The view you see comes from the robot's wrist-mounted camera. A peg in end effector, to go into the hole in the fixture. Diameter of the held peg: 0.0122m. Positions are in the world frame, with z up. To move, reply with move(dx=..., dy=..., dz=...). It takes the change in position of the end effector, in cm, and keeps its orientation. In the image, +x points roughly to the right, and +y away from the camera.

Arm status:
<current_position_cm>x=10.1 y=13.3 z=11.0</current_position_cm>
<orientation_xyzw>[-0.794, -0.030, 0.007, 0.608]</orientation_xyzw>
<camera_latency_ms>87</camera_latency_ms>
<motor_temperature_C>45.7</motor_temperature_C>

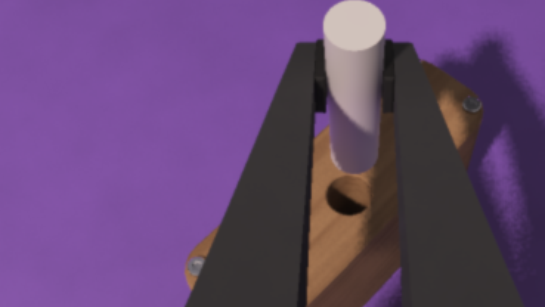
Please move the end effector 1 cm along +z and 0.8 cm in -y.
move(dx=0.0, dy=-0.8, dz=1.0)
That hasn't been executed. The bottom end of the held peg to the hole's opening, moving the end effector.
move(dx=-0.1, dy=-0.1, dz=-2.1)
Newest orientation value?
[-0.794, -0.030, 0.007, 0.608]
